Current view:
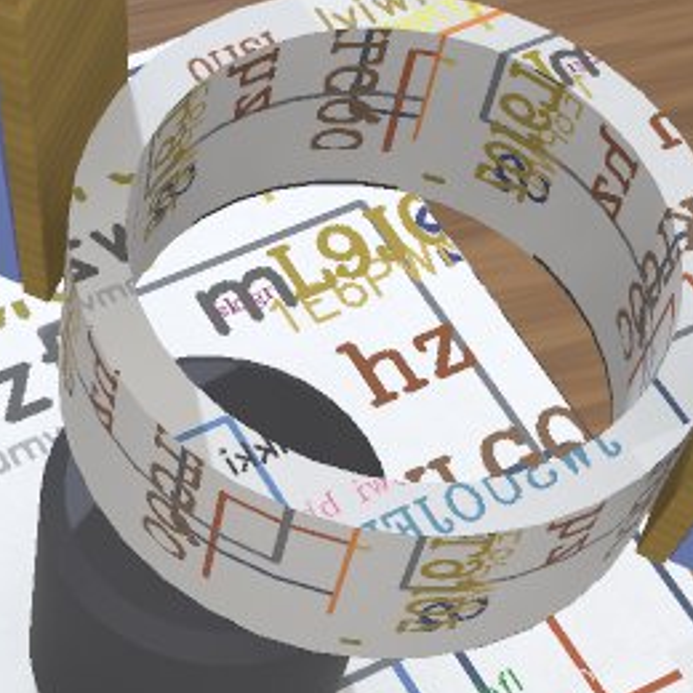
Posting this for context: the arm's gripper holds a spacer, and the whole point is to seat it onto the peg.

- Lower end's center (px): [361, 385]
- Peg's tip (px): [220, 492]
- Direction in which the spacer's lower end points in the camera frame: [-0.07, 0.50, 0.86]
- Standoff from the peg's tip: 9.1 mm
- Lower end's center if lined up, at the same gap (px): [235, 426]
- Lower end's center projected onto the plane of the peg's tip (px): [340, 453]

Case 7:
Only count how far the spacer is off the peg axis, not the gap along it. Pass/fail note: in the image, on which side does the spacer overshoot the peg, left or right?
Right

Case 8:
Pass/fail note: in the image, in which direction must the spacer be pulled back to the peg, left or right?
Left

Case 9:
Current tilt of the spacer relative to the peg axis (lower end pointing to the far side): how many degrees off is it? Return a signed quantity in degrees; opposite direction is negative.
-0.3

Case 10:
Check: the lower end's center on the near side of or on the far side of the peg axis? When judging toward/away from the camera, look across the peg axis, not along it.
Far side

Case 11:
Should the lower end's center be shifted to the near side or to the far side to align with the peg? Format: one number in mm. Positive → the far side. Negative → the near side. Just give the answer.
-5.8

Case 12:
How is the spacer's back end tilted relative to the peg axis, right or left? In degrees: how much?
0.3° left

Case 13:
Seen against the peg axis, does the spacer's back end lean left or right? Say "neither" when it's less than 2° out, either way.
neither
